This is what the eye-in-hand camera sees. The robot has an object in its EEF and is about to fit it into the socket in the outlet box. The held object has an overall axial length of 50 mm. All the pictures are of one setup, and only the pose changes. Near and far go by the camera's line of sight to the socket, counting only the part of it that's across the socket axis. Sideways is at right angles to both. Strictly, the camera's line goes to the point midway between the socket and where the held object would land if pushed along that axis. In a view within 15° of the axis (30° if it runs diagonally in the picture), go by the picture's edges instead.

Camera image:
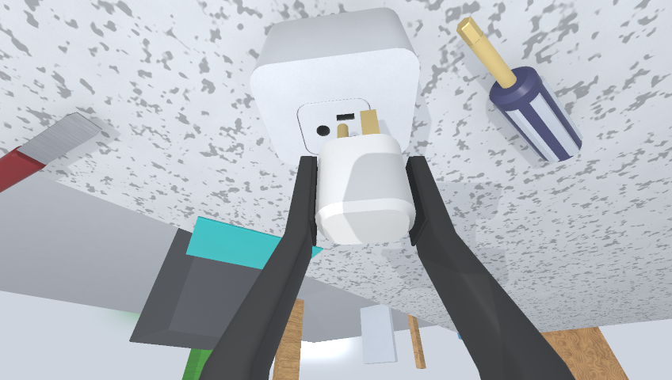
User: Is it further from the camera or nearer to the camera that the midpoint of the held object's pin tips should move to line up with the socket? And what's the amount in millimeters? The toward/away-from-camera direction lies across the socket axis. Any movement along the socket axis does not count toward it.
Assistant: 7.7 mm further
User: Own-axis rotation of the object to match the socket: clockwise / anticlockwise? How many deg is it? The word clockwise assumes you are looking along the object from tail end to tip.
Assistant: 1.7° clockwise
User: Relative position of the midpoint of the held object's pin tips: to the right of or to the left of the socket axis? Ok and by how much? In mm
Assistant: 9.2 mm right
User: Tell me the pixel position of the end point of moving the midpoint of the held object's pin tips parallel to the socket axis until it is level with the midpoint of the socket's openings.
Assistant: (355, 114)
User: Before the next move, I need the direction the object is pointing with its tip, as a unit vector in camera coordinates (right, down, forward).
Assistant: [0.00, -0.78, 0.63]

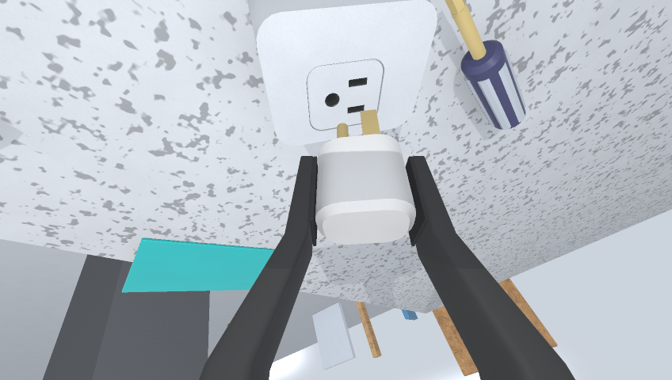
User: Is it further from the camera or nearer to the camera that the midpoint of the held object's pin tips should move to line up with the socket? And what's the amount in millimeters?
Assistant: 6.5 mm nearer
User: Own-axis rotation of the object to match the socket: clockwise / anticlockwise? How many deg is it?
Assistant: 7.3° clockwise
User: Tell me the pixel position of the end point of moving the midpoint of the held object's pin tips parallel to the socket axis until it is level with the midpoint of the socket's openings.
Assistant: (348, 110)
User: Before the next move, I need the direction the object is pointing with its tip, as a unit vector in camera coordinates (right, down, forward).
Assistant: [0.00, -0.78, 0.63]

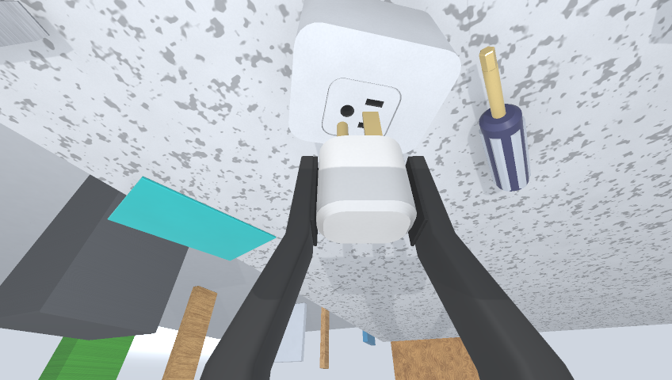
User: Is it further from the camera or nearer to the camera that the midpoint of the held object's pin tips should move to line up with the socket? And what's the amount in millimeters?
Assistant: 3.2 mm further
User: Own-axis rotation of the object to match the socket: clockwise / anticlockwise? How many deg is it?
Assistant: 11.0° clockwise
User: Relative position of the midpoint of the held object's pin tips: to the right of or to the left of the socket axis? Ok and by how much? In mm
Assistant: 2.0 mm left
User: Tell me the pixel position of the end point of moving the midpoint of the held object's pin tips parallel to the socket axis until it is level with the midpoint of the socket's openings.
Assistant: (354, 107)
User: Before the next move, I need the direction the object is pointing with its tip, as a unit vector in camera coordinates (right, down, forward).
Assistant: [0.00, -0.78, 0.63]

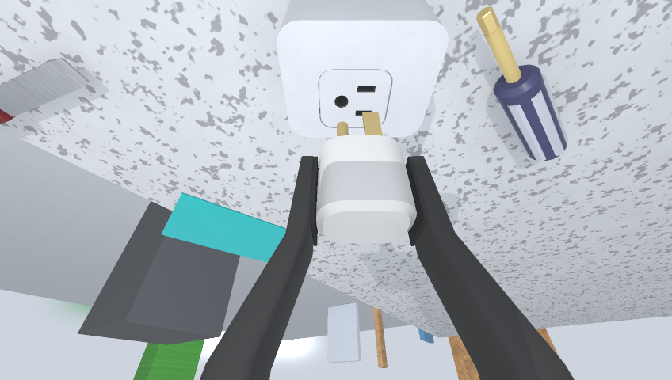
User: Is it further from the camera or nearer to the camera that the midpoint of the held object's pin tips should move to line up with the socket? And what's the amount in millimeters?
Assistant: 0.0 mm
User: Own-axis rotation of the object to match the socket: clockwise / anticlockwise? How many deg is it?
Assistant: 0.0°
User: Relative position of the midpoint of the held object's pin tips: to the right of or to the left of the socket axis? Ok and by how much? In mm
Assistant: 0.0 mm
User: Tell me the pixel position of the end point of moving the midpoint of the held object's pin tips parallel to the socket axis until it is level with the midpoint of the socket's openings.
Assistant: (354, 101)
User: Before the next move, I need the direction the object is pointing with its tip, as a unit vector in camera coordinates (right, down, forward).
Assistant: [0.00, -0.78, 0.63]

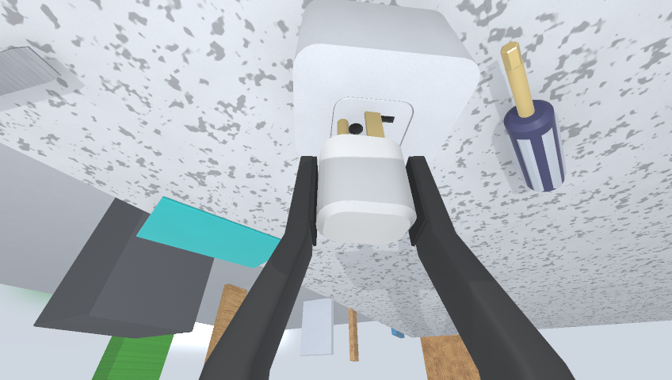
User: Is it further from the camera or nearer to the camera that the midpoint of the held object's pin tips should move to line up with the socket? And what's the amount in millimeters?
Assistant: 4.3 mm further
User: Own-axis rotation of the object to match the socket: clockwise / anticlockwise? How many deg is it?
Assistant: 2.4° anticlockwise
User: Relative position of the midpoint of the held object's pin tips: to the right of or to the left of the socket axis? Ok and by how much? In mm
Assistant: 5.0 mm left
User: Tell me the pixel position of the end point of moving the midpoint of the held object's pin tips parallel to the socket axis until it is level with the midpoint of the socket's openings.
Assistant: (356, 123)
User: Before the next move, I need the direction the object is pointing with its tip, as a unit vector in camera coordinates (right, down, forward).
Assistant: [0.00, -0.79, 0.61]

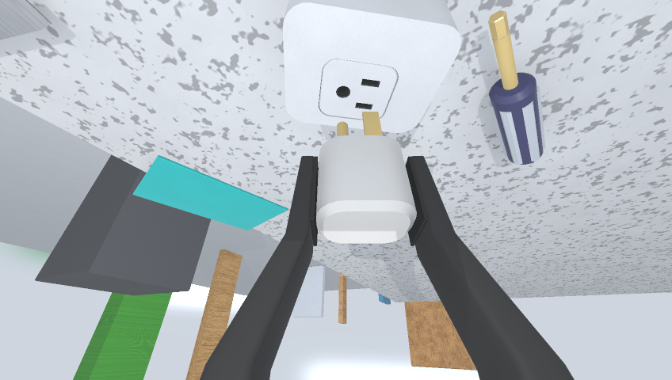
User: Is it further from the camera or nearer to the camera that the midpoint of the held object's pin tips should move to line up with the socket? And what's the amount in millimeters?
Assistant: 1.8 mm nearer
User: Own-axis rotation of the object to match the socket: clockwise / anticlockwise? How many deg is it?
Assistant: 7.5° clockwise
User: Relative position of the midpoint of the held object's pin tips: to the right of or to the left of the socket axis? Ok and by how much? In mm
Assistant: 0.3 mm left
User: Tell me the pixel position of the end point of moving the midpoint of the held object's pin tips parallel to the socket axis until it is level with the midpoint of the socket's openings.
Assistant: (355, 97)
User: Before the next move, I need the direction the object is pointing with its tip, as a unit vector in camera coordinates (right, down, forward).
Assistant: [0.00, -0.78, 0.63]
